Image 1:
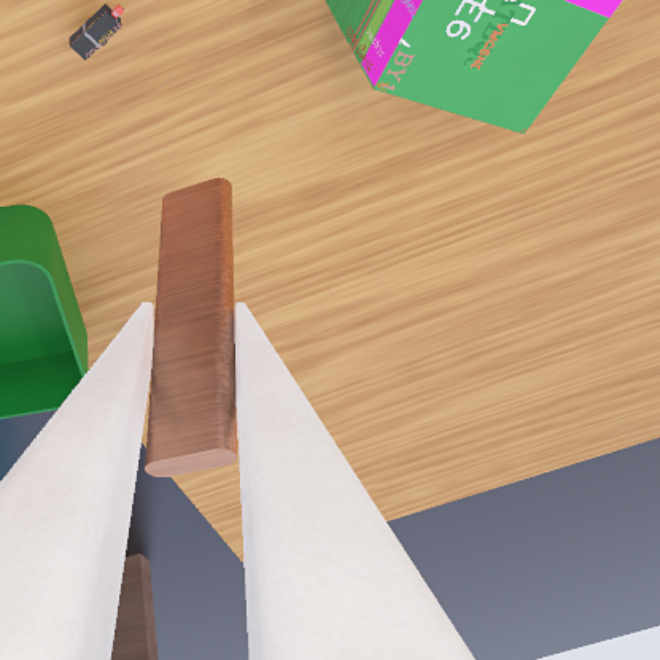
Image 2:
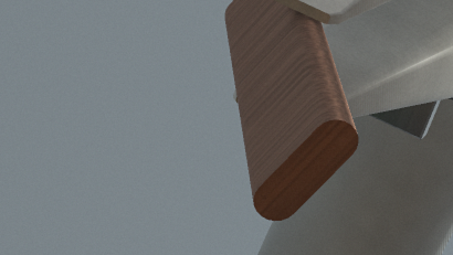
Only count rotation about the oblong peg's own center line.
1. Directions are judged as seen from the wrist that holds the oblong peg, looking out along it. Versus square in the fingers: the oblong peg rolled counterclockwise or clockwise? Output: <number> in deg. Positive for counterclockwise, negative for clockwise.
23
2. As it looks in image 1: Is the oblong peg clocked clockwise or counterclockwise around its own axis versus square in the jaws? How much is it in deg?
Counterclockwise, 23 degrees
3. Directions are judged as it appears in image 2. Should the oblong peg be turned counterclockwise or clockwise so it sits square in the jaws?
Counterclockwise
